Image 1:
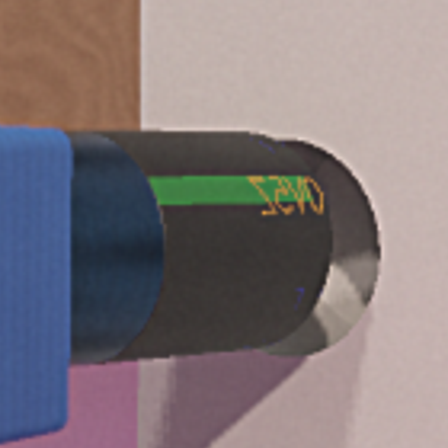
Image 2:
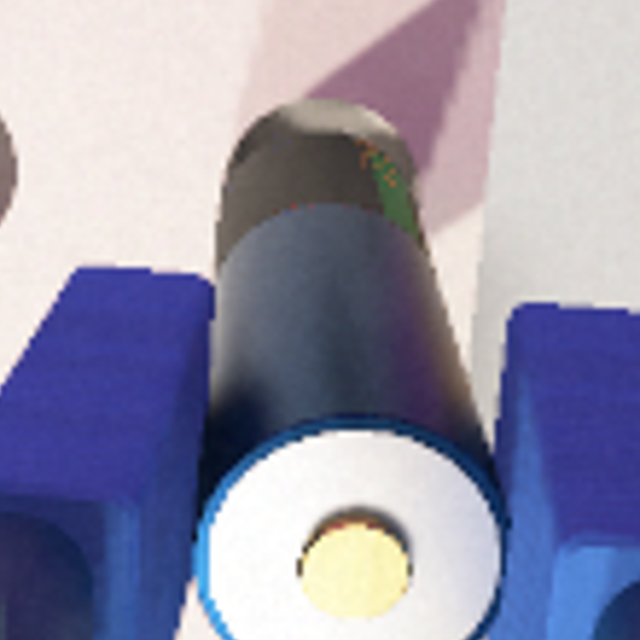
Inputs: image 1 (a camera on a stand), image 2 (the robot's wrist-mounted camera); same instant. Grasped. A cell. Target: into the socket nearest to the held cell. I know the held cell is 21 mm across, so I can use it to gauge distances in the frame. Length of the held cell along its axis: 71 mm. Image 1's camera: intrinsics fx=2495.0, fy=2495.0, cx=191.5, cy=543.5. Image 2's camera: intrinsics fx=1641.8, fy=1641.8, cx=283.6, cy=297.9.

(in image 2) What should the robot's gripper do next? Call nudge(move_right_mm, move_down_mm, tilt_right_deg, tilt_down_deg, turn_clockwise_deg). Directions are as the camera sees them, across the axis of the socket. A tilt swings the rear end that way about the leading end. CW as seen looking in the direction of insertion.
nudge(0.1, -1.3, -4, -3, 0)
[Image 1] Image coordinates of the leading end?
(246, 241)
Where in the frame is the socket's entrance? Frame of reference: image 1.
(285, 248)
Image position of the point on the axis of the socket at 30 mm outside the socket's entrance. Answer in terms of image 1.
(110, 274)
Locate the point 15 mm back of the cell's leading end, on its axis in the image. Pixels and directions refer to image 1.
(148, 245)
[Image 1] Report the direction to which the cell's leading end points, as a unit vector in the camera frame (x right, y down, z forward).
[0.62, -0.12, 0.78]
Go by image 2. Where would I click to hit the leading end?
(317, 226)
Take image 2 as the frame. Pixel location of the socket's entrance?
(321, 196)
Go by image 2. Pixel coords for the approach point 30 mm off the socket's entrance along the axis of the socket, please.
(307, 277)
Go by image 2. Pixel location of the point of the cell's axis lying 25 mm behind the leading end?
(326, 312)
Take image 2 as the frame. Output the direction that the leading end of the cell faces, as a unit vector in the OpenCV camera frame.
[-0.02, -0.35, 0.94]
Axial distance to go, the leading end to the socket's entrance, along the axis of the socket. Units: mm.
7 mm
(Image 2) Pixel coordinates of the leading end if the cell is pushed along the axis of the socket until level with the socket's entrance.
(320, 208)
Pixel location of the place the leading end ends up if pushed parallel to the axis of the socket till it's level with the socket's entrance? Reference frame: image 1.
(285, 235)
